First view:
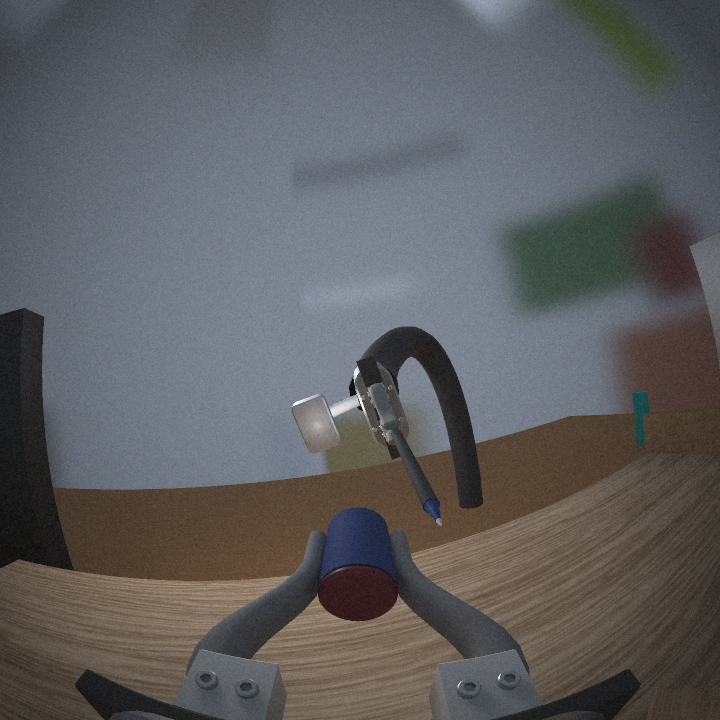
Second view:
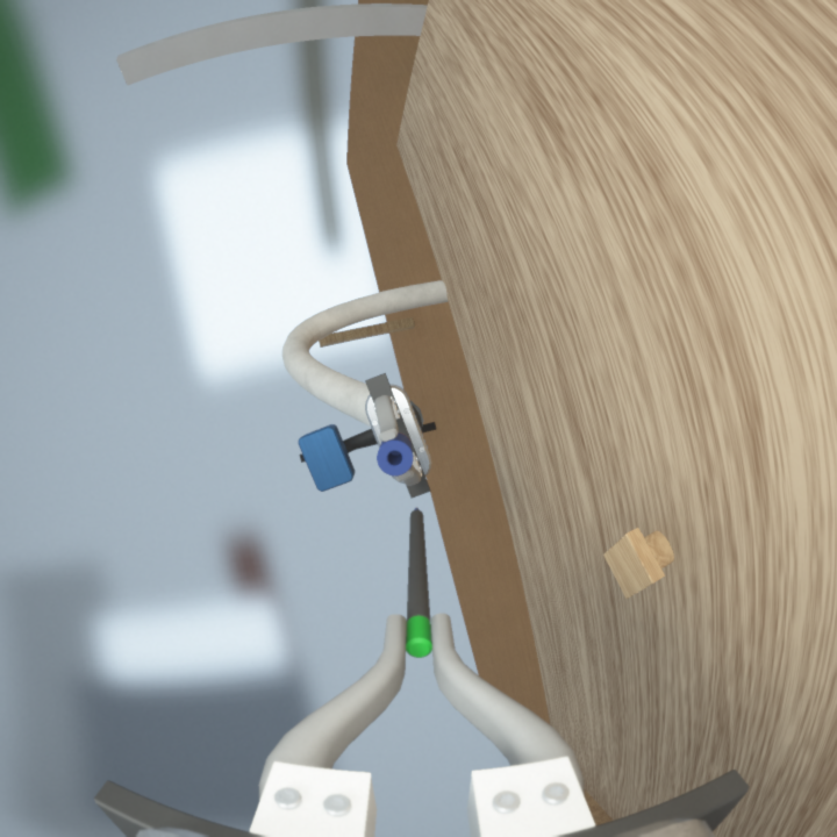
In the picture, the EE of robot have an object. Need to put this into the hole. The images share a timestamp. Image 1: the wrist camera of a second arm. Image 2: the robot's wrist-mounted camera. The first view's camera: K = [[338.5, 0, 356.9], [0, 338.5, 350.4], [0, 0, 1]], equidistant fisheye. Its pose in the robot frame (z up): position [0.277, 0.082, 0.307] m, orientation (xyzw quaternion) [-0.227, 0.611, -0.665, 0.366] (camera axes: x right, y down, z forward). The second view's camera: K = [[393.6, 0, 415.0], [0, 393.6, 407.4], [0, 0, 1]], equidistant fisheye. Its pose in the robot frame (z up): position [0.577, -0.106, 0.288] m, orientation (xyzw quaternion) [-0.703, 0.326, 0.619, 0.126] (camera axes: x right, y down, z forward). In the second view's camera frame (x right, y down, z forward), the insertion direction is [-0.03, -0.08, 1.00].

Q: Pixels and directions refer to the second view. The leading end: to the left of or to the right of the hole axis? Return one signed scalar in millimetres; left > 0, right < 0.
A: -12.8
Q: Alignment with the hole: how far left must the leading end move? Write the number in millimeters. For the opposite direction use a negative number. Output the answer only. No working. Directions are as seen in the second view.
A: 12.8
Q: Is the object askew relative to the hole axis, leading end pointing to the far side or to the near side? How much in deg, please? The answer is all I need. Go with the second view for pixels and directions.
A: Far side, 1°
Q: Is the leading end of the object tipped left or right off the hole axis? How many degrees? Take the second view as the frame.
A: Right, 1°
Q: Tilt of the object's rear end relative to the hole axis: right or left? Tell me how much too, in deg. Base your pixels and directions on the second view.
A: Left, 1°
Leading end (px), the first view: (441, 525)
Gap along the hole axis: 4.6 mm
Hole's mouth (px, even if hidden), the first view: (357, 531)
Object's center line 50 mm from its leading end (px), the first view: (416, 475)
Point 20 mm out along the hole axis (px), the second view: (394, 465)
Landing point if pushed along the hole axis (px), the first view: (443, 531)
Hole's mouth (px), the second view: (394, 458)
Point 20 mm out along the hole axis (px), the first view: (357, 506)
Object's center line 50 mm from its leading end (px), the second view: (417, 537)
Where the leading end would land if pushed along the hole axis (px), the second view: (416, 504)
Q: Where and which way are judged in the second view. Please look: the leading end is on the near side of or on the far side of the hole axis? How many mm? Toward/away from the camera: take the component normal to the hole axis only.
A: Far side, 29.4 mm
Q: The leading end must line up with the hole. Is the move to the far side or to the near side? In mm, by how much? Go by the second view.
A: Near side, 29.4 mm
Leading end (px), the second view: (416, 507)
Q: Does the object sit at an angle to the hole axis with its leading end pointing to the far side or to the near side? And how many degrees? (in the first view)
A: Far side, 1°
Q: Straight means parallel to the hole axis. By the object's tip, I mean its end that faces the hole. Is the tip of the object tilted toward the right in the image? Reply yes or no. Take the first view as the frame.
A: yes
